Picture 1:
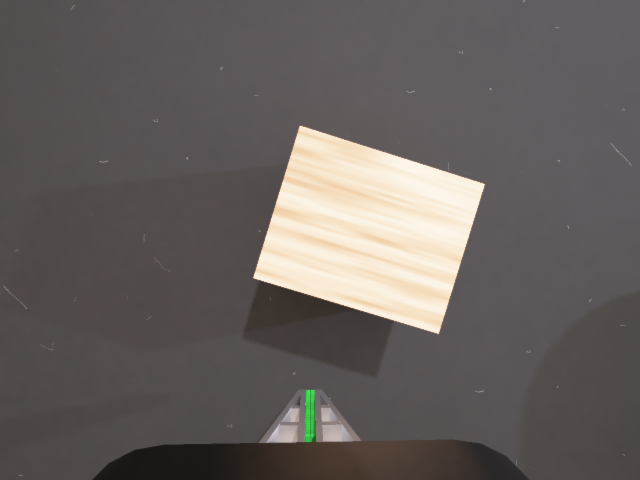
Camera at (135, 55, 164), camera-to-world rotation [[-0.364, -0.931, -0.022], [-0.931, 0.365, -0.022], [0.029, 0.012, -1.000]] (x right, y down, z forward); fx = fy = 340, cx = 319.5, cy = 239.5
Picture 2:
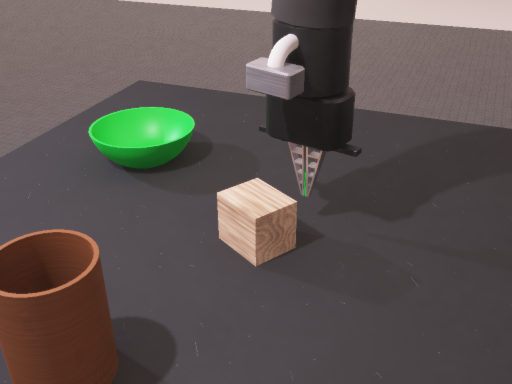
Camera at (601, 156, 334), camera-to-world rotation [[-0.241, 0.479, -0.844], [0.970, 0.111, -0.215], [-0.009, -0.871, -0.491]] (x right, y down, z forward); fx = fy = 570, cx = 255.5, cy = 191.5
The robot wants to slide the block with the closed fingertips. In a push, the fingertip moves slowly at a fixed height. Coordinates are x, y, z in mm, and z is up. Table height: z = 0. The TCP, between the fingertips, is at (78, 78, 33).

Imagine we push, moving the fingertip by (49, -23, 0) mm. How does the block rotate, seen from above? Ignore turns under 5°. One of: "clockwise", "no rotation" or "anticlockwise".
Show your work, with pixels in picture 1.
The push goes from (310, 395) to (319, 257).
In picture 1, it goes mostly up.
The center of mass is at (358, 231).
The push's line passes left of the center of mass.
Pushing up, left of the center of mass, turns it clockwise.
Answer: clockwise
